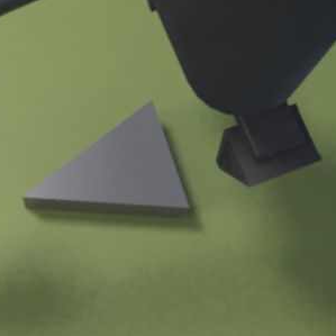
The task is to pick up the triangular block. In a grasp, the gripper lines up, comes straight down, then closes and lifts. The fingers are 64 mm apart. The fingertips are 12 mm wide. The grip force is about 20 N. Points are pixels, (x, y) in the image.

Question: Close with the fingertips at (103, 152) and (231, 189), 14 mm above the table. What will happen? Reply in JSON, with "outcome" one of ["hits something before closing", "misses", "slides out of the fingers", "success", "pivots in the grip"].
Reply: {"outcome": "hits something before closing"}
